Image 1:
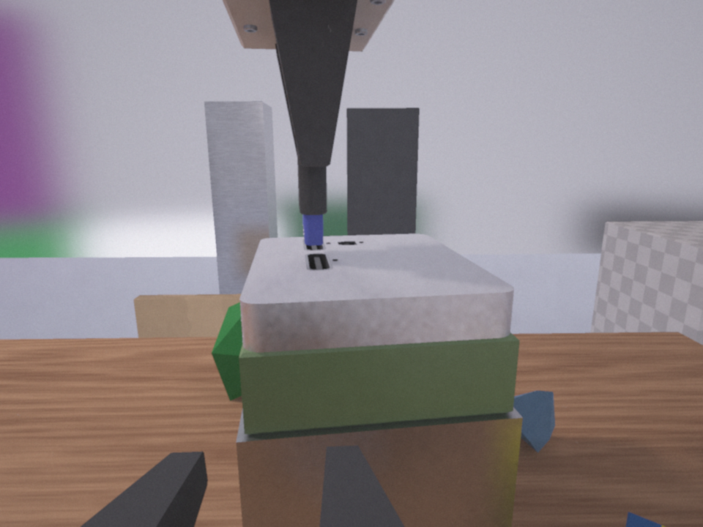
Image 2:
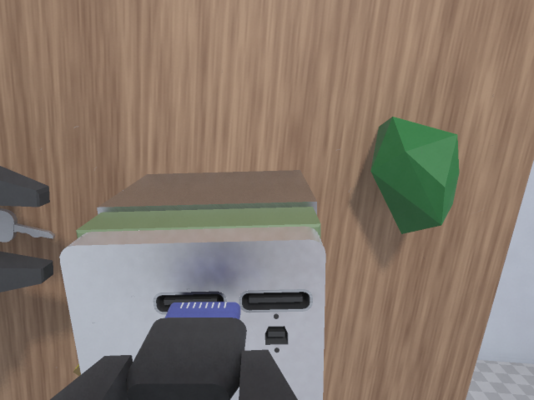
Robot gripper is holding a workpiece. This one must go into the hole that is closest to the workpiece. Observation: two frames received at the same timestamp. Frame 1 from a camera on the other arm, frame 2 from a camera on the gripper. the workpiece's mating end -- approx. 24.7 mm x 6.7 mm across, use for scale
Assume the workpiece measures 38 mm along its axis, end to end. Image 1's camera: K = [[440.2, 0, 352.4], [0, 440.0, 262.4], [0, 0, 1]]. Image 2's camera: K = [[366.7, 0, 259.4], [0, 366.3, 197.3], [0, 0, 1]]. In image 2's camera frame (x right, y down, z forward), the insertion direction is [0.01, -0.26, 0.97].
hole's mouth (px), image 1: [318, 261]
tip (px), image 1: [312, 238]
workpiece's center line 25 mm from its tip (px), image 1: [311, 171]
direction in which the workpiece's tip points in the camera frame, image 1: [0.00, 0.96, 0.27]
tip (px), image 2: [205, 310]
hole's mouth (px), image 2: [190, 303]
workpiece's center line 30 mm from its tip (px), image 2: [185, 372]
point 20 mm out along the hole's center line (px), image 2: [178, 336]
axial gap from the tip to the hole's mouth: 7 mm
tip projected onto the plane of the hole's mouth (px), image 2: [208, 299]
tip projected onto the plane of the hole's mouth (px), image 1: [313, 257]
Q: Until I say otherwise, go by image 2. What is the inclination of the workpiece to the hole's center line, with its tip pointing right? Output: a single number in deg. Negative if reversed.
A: 2
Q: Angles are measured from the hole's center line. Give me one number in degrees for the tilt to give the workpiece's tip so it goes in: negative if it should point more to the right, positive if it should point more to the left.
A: +2°
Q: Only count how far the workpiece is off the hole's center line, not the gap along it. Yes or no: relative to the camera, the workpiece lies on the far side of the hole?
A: No
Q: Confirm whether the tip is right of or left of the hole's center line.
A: right
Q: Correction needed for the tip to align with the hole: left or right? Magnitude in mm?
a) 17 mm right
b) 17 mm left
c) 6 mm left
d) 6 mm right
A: c
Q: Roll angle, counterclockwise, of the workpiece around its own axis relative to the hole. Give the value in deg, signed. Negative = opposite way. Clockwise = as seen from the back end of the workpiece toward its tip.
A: 0
